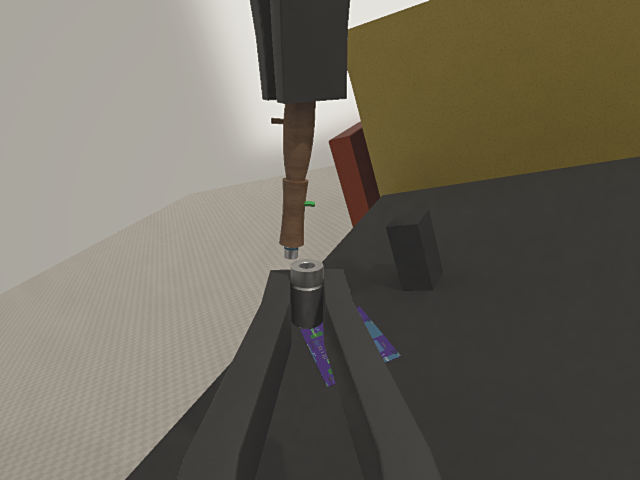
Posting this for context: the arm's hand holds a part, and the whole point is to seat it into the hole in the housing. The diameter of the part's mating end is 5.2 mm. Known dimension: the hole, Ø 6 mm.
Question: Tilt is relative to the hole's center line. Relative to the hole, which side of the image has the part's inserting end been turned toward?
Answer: Left
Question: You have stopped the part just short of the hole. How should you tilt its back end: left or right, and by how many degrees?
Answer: Left, 4.6°
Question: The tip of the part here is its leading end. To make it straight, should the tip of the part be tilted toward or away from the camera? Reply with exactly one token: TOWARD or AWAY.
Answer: AWAY
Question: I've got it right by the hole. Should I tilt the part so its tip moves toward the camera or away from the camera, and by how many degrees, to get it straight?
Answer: Tip away from the camera, 2.1°
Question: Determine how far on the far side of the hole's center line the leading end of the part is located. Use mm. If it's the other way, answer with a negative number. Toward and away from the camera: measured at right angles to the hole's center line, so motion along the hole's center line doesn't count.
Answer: +1.3
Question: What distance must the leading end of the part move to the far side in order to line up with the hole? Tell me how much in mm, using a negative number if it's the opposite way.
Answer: -1.3
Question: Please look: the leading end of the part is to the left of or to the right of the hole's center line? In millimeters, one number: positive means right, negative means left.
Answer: -5.9
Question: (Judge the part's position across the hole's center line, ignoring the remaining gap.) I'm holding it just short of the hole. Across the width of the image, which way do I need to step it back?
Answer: To the right.
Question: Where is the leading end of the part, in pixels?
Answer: (290, 257)
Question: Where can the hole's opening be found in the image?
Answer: (306, 265)
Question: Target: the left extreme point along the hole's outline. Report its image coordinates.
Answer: (298, 265)
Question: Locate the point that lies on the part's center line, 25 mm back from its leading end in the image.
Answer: (294, 190)
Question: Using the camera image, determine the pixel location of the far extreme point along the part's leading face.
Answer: (290, 254)
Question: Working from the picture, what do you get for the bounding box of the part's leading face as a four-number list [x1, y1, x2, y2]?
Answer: [283, 254, 297, 259]
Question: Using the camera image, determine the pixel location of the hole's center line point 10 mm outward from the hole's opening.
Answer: (306, 239)
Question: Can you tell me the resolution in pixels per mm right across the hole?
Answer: 2.7
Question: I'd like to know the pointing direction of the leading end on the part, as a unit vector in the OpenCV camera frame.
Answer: [-0.08, 0.95, 0.30]
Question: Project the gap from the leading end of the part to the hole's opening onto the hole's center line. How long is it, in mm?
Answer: 2.8 mm
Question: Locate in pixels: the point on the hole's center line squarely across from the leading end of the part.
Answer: (306, 258)
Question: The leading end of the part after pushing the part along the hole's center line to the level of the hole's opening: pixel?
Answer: (290, 264)
